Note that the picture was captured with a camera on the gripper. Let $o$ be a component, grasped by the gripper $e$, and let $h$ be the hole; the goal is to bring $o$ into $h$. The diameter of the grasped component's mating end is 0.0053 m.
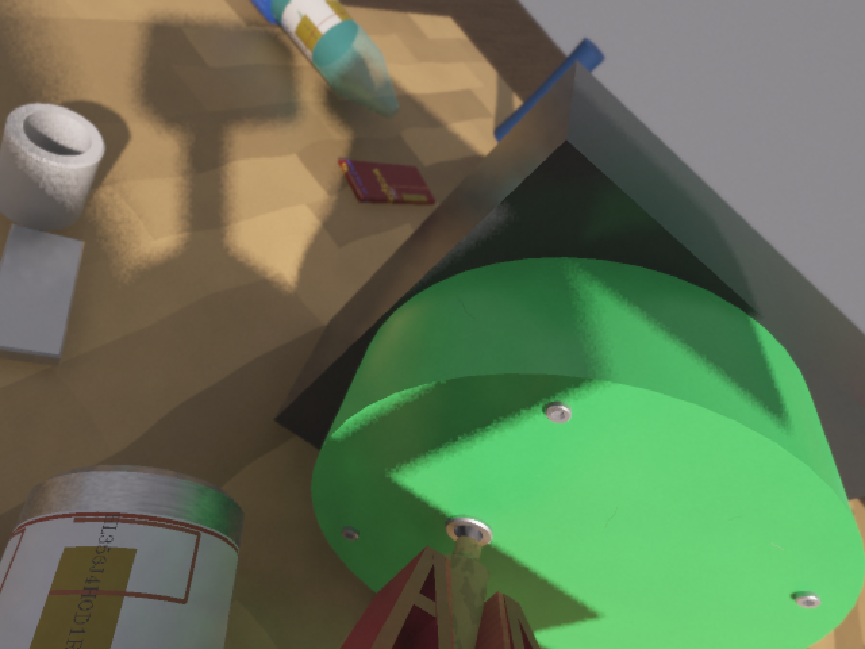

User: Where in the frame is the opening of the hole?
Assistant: (468, 533)
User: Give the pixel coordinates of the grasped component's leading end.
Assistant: (469, 542)
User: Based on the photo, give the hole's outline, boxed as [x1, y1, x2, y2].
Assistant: [453, 525, 482, 542]
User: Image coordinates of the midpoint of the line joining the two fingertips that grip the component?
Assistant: (448, 598)
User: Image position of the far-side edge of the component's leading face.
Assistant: (468, 548)
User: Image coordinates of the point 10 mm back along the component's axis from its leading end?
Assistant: (457, 592)
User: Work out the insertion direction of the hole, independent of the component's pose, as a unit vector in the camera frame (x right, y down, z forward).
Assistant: [0.23, -0.60, 0.76]
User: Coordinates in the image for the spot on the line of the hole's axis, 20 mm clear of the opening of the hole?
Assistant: (447, 635)
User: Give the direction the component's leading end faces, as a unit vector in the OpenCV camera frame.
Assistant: [0.28, -0.65, 0.70]
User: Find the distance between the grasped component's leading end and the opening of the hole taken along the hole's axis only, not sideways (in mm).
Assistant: 1.2
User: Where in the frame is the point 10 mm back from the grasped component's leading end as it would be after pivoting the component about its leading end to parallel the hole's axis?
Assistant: (459, 591)
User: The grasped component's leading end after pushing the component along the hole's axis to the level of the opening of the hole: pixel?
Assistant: (470, 537)
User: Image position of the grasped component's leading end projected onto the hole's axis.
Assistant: (467, 539)
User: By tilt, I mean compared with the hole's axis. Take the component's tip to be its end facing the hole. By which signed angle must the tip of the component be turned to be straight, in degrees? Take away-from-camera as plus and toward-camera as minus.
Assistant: +4°
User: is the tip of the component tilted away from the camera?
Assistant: no
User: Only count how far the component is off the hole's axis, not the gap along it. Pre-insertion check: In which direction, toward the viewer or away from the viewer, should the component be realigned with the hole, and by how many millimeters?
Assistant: Toward the viewer, 1.0 mm
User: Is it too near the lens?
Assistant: No
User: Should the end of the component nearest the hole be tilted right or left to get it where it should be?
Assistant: left
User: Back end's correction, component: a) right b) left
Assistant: a
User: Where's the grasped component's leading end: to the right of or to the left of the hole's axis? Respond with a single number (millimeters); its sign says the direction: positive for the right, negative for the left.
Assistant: 0.6
